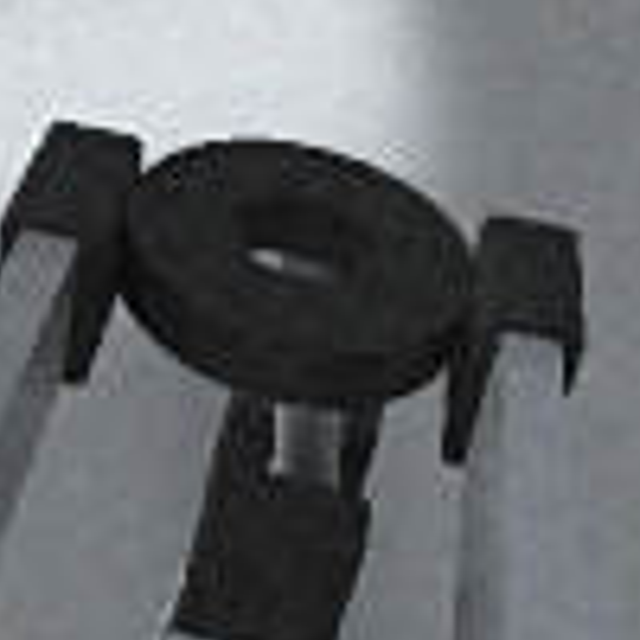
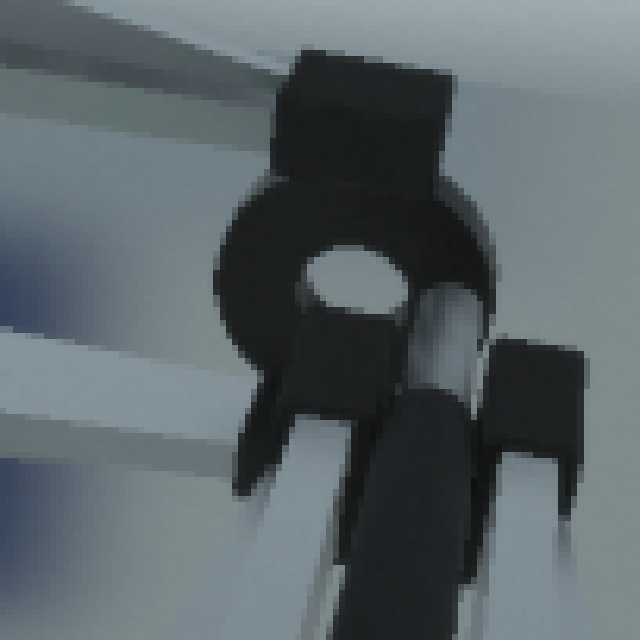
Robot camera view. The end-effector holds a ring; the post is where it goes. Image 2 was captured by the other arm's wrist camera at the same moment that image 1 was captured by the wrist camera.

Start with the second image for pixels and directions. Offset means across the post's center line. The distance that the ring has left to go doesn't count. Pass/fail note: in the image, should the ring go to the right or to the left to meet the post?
To the right
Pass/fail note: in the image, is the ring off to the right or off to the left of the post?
Off to the left
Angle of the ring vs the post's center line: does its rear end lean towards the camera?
yes
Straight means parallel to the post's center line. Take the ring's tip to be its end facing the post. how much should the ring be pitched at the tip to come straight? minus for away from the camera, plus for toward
+11°
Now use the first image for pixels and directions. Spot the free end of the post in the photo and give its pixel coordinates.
(314, 258)
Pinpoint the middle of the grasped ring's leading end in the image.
(289, 294)
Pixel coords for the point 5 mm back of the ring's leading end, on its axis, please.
(302, 244)
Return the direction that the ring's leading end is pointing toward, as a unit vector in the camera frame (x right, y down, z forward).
[-0.23, 0.82, 0.52]
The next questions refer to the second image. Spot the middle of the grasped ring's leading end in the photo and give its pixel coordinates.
(353, 297)
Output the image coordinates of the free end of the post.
(449, 312)
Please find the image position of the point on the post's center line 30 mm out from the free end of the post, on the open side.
(463, 231)
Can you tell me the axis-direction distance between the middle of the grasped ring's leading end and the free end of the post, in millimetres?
2.8
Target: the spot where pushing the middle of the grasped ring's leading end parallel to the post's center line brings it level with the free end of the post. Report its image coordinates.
(350, 305)
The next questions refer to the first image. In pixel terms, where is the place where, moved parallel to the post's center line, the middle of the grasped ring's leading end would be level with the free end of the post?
(288, 322)
